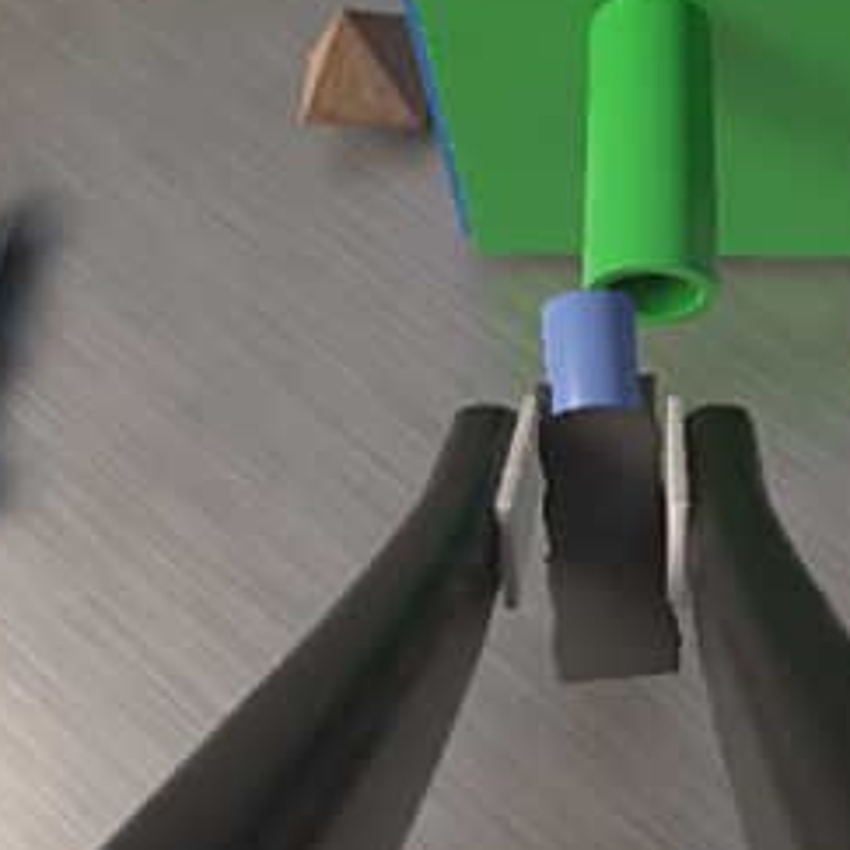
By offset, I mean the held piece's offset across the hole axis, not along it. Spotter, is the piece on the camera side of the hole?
Yes

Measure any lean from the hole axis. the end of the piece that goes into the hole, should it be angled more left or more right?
right

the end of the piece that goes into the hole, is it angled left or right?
left

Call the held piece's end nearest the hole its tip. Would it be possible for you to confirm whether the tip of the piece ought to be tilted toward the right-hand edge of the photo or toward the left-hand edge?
It ought to be tilted toward the right-hand edge.

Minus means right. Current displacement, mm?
6 mm

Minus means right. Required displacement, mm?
-6 mm

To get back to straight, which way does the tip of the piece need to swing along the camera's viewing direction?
Away from the camera
